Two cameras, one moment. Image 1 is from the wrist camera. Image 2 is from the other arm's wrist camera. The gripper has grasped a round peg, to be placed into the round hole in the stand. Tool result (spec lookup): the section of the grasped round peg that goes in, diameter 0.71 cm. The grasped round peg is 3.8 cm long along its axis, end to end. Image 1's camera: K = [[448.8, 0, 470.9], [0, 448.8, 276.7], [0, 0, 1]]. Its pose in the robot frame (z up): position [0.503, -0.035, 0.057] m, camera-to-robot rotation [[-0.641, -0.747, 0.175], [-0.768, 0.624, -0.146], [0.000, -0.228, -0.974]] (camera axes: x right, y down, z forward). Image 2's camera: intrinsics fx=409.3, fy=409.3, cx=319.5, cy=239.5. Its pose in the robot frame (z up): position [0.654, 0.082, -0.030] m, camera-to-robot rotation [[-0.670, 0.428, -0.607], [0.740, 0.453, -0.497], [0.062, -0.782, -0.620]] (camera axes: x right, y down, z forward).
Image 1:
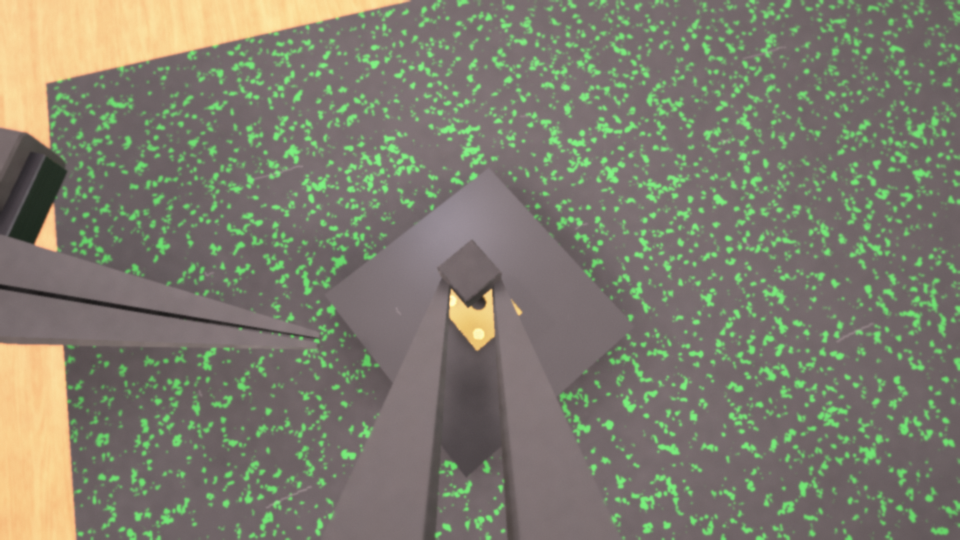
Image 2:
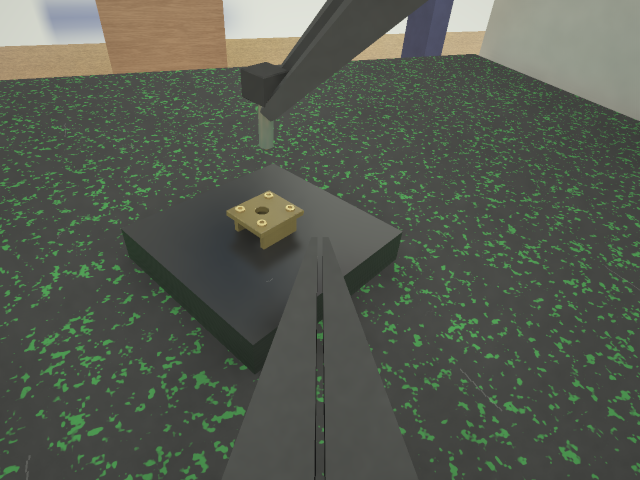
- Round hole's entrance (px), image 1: (478, 302)
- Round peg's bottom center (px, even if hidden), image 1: (473, 292)
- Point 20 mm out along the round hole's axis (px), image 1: (479, 294)
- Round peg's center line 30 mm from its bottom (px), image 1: (470, 275)
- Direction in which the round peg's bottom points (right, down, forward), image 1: [0.04, 0.23, 0.97]
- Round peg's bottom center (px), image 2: (266, 147)
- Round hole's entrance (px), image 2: (262, 210)
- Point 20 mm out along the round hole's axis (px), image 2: (261, 178)
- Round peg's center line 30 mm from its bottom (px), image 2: (265, 87)
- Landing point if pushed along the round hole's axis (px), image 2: (267, 212)
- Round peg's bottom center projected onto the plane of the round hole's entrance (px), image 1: (472, 308)
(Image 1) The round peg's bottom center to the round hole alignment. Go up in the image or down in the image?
Up
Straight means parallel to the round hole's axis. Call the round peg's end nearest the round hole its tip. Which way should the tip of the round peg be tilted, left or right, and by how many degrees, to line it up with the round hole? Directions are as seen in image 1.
Left, 2.3 degrees
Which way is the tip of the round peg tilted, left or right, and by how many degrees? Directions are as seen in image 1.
Right, 2.3 degrees
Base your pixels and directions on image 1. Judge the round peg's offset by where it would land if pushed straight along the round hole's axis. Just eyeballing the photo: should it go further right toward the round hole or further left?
It should go further right.
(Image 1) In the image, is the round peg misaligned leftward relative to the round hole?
Yes
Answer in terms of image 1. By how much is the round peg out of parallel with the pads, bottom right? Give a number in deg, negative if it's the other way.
2.3
